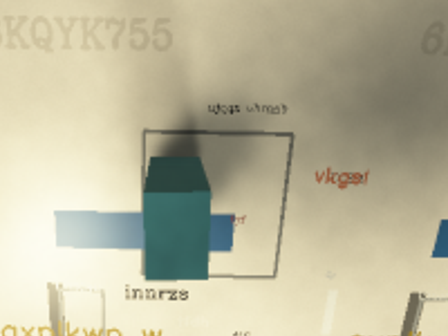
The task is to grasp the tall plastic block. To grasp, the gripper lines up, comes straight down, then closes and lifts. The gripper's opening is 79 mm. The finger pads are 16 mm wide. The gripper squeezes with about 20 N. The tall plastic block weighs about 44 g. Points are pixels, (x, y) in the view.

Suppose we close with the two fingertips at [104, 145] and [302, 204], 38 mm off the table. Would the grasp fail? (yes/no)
no
